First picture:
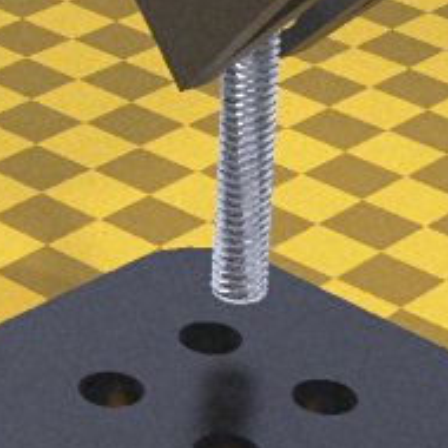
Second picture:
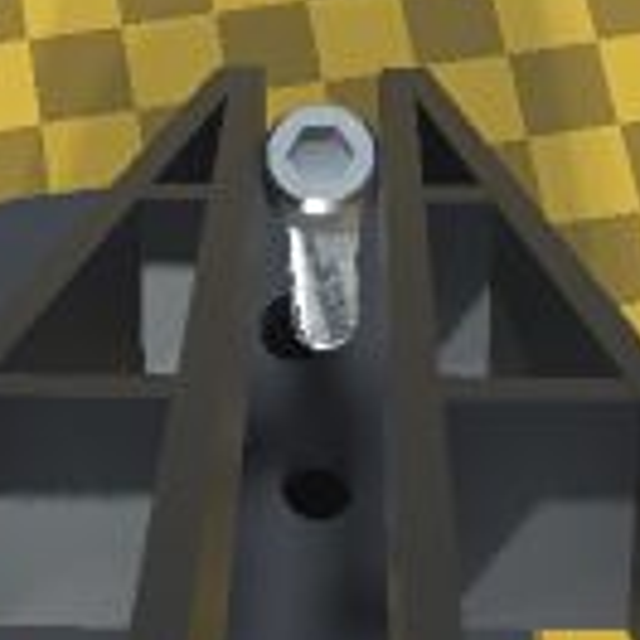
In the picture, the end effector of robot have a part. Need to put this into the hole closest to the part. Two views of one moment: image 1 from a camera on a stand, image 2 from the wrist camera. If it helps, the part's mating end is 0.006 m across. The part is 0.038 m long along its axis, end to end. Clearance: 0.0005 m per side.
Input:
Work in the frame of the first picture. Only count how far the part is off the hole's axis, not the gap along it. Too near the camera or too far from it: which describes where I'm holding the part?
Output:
Too far from it.
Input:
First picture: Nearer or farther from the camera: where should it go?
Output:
nearer
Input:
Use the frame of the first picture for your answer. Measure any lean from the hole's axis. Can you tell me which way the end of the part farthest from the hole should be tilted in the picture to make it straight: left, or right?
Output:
Right
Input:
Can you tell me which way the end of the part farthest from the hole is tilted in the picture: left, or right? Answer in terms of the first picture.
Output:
Left
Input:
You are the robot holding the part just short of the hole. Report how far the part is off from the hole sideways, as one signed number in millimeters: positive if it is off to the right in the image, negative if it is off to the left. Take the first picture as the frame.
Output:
+3 mm
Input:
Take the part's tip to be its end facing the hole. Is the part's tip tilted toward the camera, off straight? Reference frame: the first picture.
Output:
No.
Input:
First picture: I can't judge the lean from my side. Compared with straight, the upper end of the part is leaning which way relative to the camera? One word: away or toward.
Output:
toward
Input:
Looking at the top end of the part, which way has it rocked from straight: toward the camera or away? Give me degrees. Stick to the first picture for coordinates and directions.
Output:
Toward the camera, 2°
